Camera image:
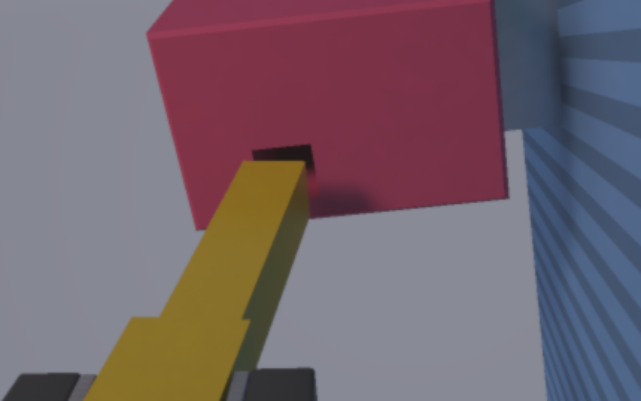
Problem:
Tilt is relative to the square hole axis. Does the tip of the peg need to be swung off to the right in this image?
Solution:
No.

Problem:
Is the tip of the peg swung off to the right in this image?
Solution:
Yes.

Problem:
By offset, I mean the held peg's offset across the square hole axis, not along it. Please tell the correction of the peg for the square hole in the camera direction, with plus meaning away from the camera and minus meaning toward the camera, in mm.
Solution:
+2.8 mm

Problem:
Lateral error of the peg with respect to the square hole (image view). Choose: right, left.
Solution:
Left

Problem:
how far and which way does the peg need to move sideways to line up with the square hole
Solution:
0.9 mm right

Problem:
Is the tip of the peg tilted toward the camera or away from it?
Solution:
toward

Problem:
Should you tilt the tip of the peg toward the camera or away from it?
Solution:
away

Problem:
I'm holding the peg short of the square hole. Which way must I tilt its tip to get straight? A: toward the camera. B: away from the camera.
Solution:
B

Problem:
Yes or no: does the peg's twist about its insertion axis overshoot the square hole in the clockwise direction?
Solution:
Yes
